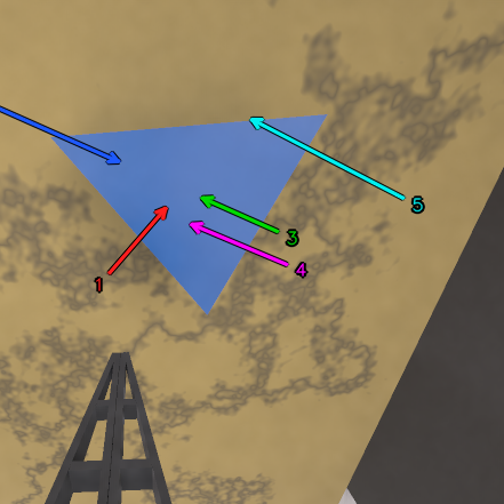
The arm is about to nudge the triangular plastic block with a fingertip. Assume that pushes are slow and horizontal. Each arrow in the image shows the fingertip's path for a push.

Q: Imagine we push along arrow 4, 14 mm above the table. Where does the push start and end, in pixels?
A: From (286, 264) to (191, 224)

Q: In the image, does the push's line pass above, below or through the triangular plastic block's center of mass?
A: Below it

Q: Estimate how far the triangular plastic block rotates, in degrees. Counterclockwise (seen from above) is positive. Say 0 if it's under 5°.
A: -23
